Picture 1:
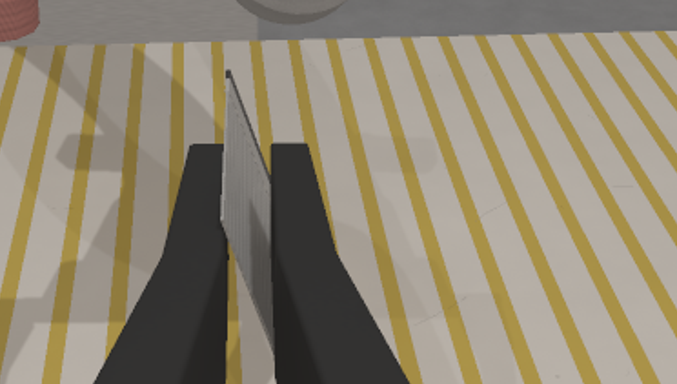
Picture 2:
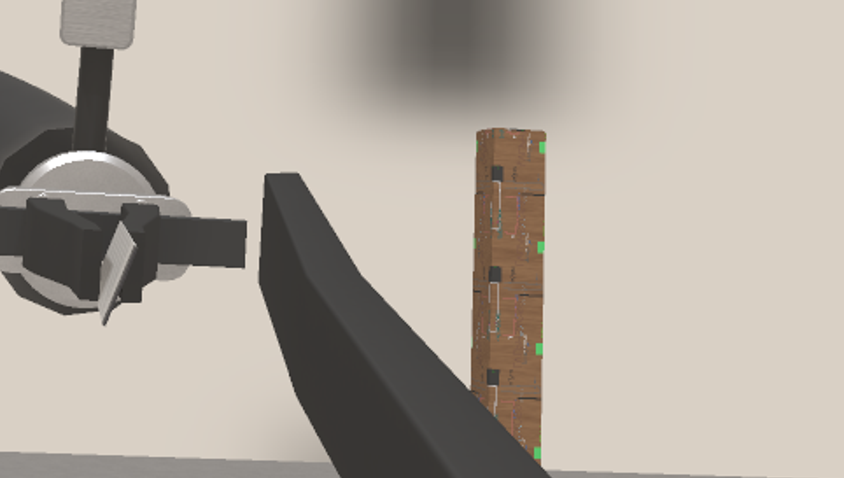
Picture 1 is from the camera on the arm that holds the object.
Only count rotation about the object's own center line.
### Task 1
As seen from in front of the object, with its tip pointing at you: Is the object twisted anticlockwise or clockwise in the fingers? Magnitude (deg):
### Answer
Clockwise, 19°
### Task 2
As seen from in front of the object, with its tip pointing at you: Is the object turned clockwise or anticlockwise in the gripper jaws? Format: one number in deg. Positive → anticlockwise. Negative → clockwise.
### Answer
-19
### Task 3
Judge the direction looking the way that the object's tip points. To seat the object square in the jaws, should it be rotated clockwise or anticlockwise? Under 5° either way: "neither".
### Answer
Clockwise
